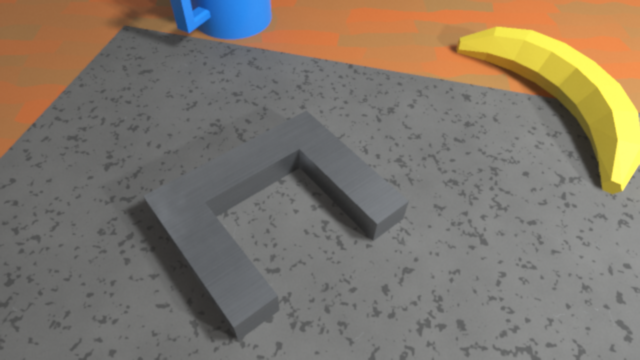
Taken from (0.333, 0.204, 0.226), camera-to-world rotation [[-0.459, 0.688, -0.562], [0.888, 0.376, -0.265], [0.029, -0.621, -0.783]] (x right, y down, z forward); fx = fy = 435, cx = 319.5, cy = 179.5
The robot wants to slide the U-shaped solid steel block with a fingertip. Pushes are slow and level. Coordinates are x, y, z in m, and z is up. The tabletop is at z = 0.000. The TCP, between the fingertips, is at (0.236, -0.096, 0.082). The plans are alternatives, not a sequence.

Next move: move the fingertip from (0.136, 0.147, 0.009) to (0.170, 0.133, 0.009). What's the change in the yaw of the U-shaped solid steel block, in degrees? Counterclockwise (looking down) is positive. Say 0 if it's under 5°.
0

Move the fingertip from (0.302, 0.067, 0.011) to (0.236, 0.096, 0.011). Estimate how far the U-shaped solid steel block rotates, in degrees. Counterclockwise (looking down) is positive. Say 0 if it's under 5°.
0

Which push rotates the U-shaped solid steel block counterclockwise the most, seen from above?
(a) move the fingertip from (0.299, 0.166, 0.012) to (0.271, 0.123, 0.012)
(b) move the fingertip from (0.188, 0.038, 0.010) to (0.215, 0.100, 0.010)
(b)
